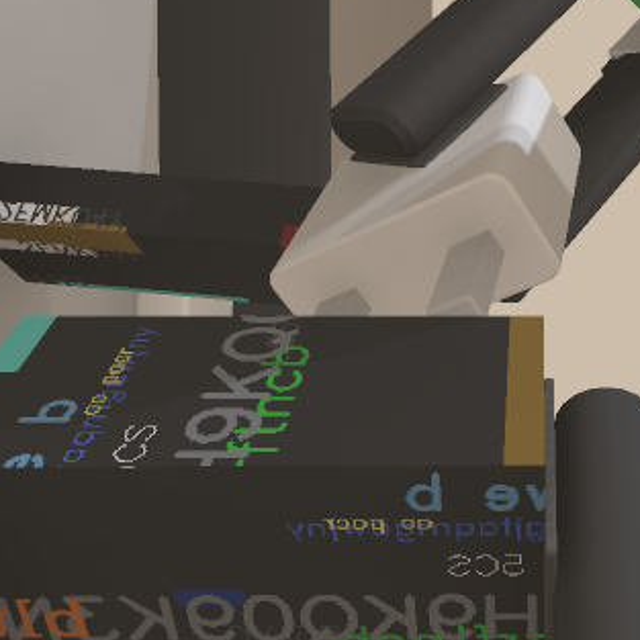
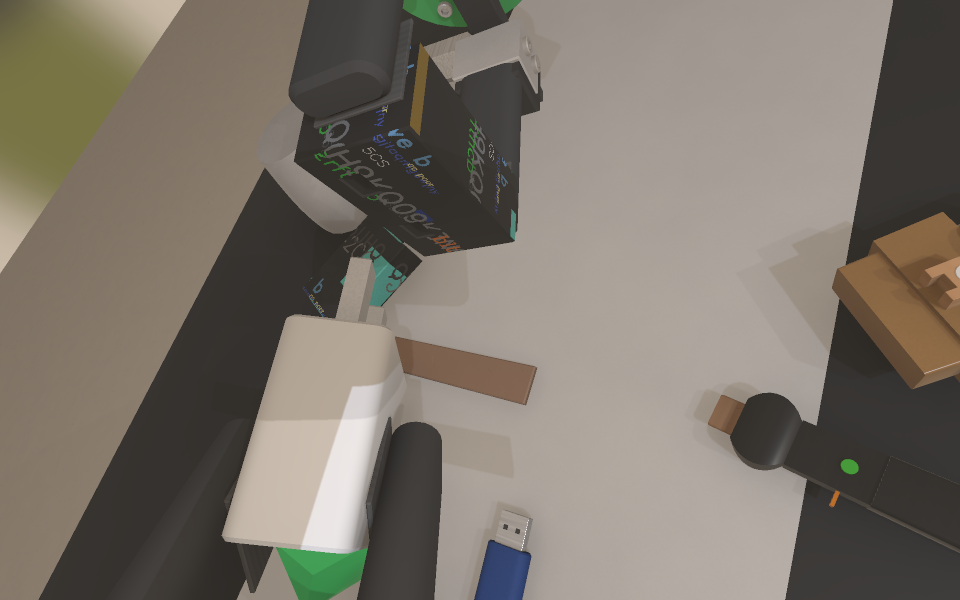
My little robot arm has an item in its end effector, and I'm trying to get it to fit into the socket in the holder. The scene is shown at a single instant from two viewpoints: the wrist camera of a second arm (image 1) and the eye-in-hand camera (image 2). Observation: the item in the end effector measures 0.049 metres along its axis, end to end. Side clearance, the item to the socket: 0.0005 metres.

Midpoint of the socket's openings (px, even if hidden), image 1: (323, 473)
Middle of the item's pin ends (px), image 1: (381, 346)
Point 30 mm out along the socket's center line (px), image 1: (368, 303)
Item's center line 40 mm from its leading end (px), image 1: (447, 186)
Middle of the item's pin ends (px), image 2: (371, 289)
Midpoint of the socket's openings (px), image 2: (391, 210)
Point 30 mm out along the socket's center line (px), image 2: (375, 332)
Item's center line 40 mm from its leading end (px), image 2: (328, 486)
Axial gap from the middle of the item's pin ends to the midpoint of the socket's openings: 21.1 mm
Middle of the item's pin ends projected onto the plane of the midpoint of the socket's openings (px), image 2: (383, 203)
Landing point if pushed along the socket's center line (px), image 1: (352, 474)
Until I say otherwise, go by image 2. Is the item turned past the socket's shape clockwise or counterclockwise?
clockwise
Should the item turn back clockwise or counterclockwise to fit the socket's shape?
counterclockwise
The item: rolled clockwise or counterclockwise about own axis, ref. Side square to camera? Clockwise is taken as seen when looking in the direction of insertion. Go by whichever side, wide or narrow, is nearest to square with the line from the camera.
Counterclockwise
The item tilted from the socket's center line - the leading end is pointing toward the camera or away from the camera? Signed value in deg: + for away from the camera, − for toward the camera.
6
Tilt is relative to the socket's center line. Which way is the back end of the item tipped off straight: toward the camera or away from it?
The back end is tipped toward the camera.
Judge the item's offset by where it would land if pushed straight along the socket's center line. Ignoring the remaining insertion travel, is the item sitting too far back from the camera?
No.
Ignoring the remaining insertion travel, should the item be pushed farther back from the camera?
Yes.
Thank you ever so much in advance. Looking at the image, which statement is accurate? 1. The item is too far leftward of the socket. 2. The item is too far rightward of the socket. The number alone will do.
1
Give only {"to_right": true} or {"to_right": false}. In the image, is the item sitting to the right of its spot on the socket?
{"to_right": false}
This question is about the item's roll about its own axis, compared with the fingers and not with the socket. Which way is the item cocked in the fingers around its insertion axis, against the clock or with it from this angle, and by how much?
With the clock, 2°
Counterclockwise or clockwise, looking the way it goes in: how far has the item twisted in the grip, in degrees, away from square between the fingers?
clockwise, 2 degrees
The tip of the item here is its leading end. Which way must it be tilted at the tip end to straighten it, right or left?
left
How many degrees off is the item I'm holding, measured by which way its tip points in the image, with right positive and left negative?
4°
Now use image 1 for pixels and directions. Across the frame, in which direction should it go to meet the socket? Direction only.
left
